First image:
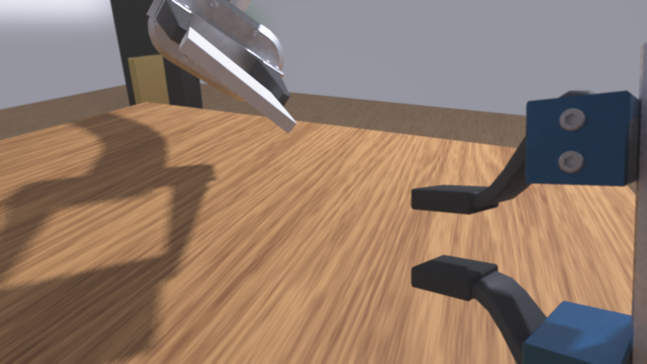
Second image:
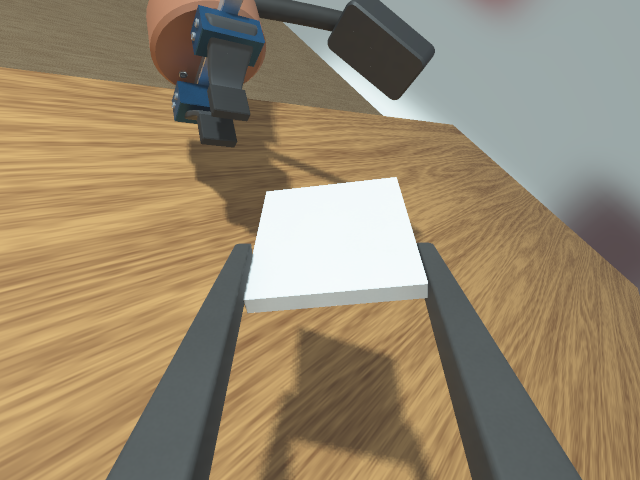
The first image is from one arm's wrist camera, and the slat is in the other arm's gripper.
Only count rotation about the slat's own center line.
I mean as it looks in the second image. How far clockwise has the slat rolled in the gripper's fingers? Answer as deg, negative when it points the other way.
-7
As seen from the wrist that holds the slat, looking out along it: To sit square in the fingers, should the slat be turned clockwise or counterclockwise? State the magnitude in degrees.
clockwise, 7 deg
